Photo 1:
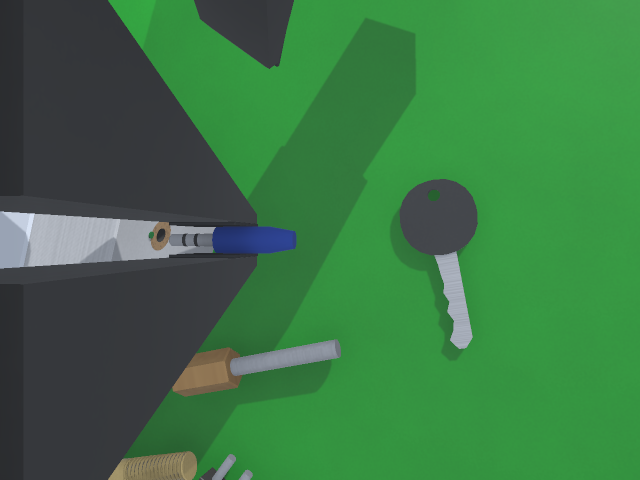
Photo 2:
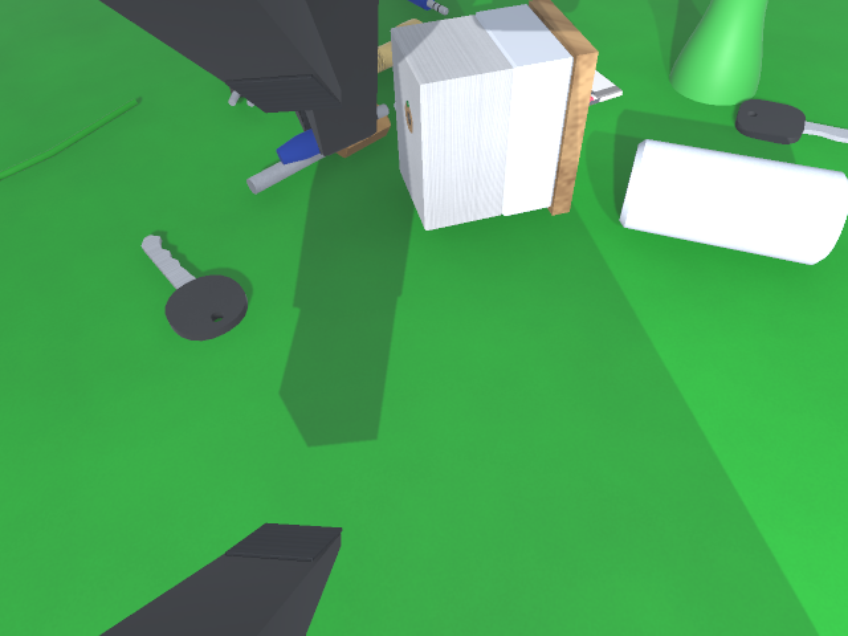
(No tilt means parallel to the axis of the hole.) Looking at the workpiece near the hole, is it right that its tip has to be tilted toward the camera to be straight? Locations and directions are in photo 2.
Yes
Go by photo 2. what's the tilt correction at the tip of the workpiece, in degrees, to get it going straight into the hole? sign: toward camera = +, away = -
+9°
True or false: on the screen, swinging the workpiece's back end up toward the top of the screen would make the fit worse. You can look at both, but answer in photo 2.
False
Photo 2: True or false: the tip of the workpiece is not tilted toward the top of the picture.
False
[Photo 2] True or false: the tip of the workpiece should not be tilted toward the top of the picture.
True
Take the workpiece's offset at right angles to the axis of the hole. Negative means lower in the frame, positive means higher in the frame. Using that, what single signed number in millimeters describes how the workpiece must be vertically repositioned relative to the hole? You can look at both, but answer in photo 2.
-3.9 mm
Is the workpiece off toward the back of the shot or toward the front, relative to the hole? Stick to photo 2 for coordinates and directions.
Toward the front
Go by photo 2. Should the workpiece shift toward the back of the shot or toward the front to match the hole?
Toward the back
